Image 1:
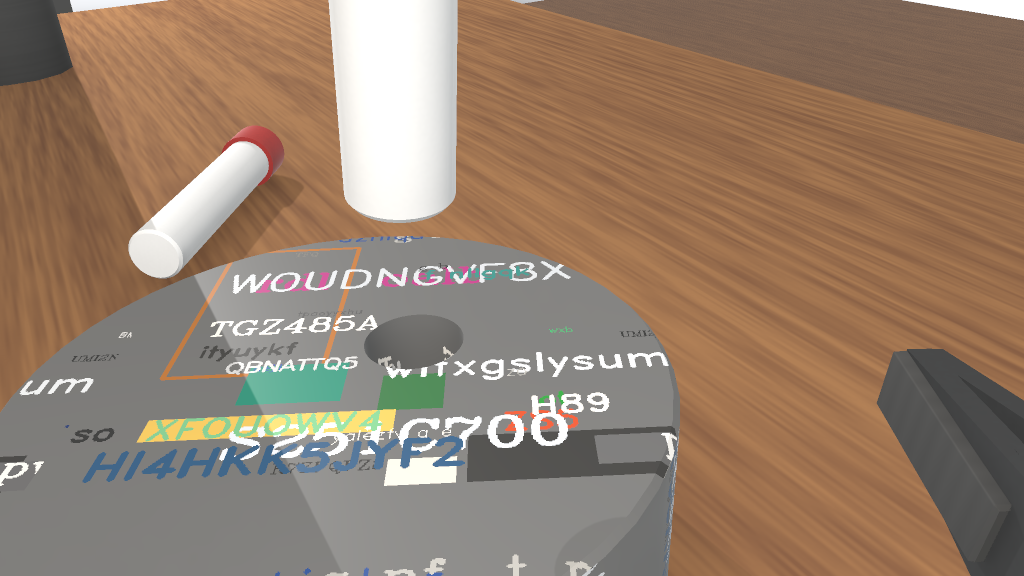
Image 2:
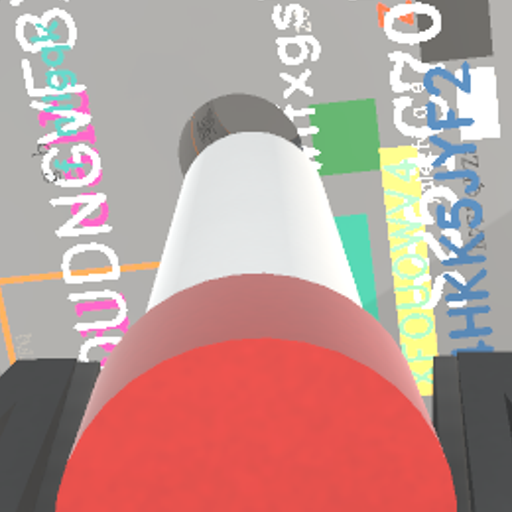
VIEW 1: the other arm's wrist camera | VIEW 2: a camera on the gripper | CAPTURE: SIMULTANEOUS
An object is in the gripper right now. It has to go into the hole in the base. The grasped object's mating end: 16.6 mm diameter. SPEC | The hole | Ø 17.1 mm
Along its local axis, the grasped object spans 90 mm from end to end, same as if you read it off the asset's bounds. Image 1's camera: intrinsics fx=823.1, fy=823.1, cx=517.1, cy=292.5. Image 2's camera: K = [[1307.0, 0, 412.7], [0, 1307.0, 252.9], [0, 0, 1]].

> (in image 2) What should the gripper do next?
Swing the object's tail end 5 degrees left and 5 degrees down in the image, pivoting on its tip. Shift the object 4.2 mm left and 1.6 mm down in the image. Then guide it straight in.
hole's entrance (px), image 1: (414, 340)
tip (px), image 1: (400, 197)
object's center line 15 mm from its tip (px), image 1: (397, 103)
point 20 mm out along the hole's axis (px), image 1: (401, 235)
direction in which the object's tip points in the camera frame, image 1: [-0.05, 0.81, 0.58]
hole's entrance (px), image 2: (240, 155)
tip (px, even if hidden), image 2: (253, 201)
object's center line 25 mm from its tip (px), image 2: (254, 247)
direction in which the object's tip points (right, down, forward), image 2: [-0.12, -0.22, 0.97]
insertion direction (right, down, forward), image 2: [-0.03, -0.31, 0.95]
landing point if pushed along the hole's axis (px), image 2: (271, 143)
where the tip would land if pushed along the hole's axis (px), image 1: (418, 354)
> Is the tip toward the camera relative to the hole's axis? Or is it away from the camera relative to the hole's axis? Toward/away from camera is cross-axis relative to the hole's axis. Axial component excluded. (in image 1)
toward
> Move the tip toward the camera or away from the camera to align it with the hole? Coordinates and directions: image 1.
away
